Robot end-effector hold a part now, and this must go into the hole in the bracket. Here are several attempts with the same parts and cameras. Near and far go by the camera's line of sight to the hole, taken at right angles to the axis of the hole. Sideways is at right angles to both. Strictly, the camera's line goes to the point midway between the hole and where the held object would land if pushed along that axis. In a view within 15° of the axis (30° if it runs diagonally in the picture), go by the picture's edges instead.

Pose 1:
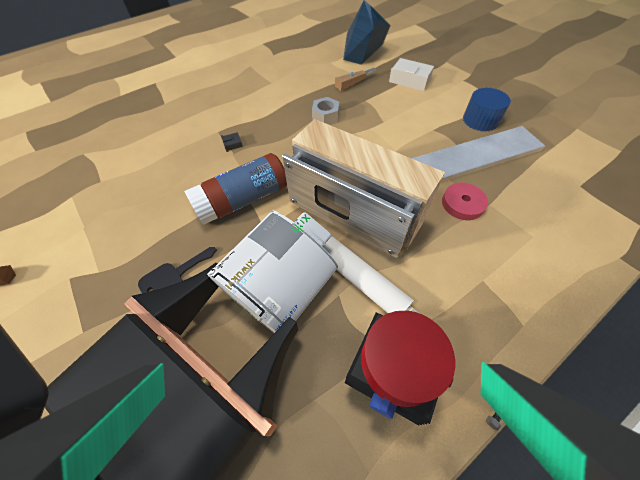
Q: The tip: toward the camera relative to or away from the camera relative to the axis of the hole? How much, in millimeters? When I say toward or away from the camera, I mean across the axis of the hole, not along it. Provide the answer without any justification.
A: away, 5.3 mm

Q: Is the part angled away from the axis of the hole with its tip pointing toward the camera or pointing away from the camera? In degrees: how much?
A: toward, 1.0 deg

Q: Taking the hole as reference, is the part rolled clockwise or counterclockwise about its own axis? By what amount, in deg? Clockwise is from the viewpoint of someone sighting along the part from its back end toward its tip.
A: clockwise, 20.4 deg

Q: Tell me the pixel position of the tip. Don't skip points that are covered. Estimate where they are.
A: x=315, y=227

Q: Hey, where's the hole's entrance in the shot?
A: x=331, y=202

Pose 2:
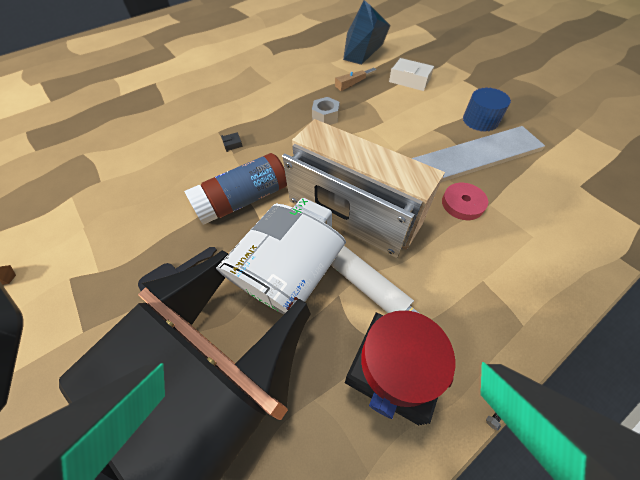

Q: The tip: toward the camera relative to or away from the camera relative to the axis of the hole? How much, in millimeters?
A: away, 1.6 mm

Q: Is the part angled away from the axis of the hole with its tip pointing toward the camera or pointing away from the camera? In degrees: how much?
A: away, 1.6 deg

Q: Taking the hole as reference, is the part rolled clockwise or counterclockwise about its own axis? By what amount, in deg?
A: counterclockwise, 1.0 deg

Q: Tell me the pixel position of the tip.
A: x=317, y=211

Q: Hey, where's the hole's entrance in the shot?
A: x=331, y=202

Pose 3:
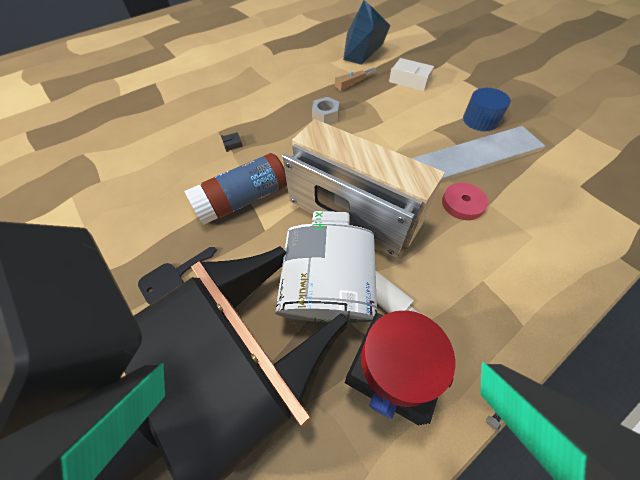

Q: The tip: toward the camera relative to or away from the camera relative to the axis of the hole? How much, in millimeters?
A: away, 2.6 mm

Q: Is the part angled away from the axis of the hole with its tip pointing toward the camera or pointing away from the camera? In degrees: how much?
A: away, 14.1 deg

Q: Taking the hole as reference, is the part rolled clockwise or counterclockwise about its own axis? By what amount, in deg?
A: 0.0 deg

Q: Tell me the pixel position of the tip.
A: x=331, y=219

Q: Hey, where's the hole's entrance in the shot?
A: x=331, y=202

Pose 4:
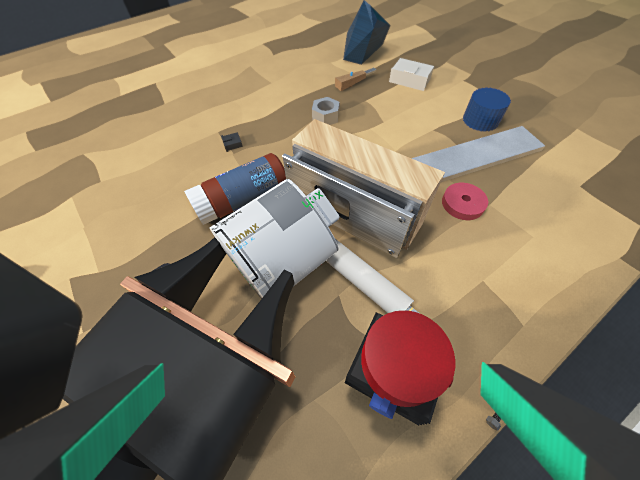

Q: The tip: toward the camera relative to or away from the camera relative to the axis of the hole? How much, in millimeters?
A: toward, 4.1 mm

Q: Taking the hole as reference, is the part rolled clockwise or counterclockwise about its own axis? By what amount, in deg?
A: clockwise, 30.7 deg

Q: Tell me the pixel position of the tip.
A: x=325, y=206

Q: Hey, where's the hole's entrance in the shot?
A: x=331, y=202

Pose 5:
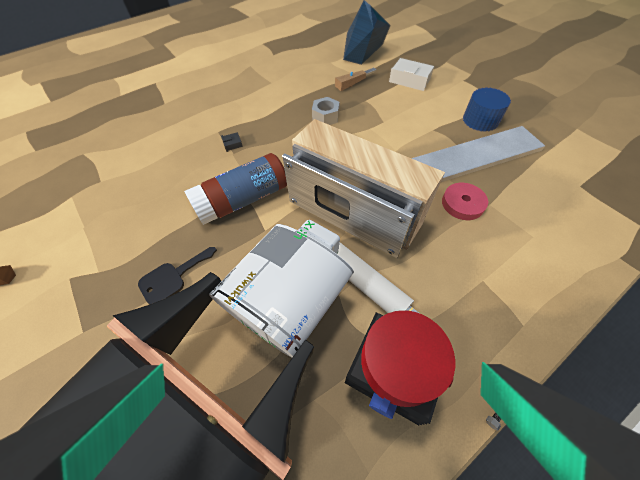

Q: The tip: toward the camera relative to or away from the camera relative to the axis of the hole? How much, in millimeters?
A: toward, 10.4 mm

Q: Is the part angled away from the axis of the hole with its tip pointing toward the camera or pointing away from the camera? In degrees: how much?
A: away, 2.4 deg

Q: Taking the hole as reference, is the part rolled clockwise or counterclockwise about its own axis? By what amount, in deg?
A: clockwise, 0.9 deg

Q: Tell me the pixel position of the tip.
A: x=323, y=235

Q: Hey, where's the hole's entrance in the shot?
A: x=331, y=202
